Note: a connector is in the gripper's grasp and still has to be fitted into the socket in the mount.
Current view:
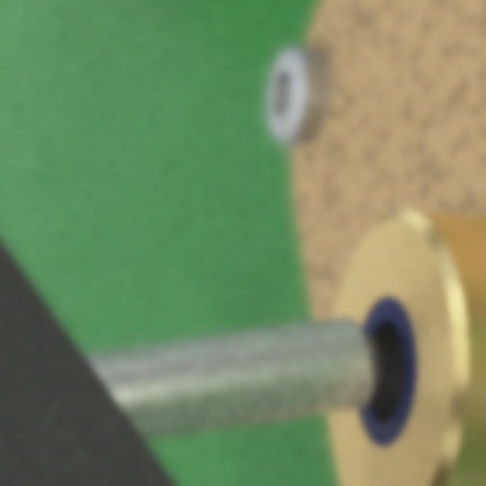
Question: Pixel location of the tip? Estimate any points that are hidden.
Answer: (367, 360)
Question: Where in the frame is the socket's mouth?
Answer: (385, 371)
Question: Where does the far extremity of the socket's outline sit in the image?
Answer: (364, 369)
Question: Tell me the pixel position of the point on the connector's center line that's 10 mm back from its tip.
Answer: (140, 393)
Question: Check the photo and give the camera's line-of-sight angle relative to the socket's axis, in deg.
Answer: 67.1°
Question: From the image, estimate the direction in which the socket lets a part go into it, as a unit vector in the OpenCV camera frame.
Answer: [0.99, 0.07, 0.07]
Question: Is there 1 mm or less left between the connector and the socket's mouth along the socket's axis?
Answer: yes
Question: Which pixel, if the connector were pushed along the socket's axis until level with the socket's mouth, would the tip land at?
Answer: (378, 360)
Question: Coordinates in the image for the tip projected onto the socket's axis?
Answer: (374, 370)
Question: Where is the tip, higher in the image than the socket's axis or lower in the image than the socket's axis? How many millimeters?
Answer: higher, 0.4 mm
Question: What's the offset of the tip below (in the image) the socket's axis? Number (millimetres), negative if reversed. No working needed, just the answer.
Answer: -0.4
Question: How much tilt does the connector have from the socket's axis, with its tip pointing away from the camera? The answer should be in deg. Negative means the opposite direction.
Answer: -2.8
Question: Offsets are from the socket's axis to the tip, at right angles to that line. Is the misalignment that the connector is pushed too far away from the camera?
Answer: Yes
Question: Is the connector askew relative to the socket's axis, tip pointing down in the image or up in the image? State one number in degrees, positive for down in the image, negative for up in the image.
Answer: -12.1
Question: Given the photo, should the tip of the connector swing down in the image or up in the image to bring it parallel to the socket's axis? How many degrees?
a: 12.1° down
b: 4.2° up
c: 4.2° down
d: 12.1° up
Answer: a
